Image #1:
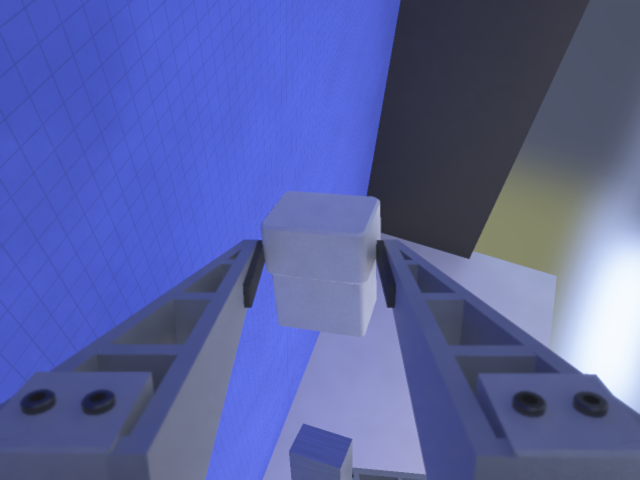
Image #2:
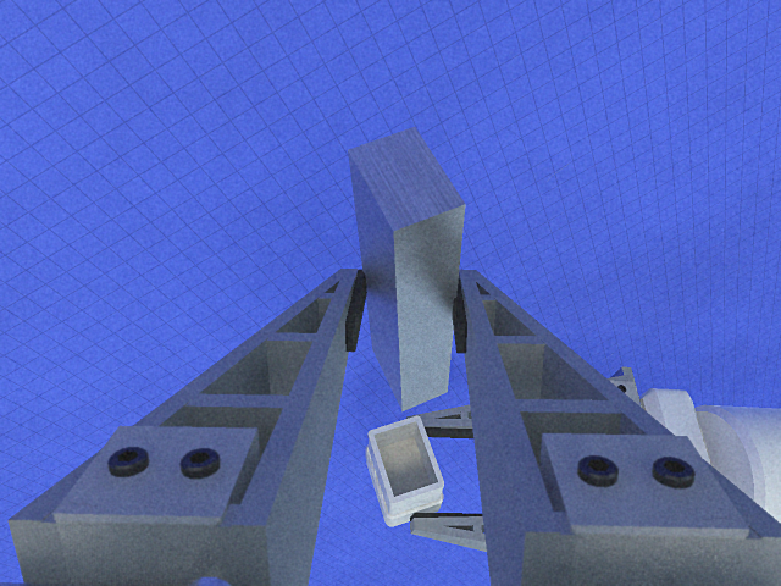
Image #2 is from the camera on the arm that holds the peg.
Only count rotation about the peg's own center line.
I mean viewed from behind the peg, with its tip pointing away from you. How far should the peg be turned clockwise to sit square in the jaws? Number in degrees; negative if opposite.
26
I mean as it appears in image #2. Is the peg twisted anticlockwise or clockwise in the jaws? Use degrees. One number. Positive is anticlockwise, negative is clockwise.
26
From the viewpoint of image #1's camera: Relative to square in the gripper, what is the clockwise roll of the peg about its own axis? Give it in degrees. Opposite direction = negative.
26
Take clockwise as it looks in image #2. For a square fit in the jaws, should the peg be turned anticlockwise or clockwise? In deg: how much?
26 deg clockwise
